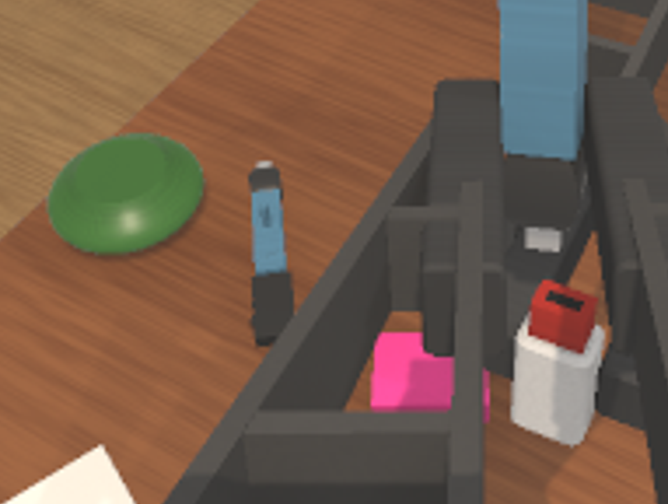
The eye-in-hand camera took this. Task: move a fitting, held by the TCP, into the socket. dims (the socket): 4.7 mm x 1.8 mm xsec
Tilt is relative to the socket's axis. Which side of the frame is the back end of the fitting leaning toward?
Left
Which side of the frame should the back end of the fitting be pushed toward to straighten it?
Right
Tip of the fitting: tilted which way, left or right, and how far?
4° to the right
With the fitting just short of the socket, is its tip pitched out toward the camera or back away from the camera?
Out toward the camera
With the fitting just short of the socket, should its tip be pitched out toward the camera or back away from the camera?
Back away from the camera
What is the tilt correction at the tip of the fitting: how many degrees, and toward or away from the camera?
10° away from the camera
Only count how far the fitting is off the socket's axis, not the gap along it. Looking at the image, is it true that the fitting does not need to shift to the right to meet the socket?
No
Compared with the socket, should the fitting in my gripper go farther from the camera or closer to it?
It should go closer to the camera.
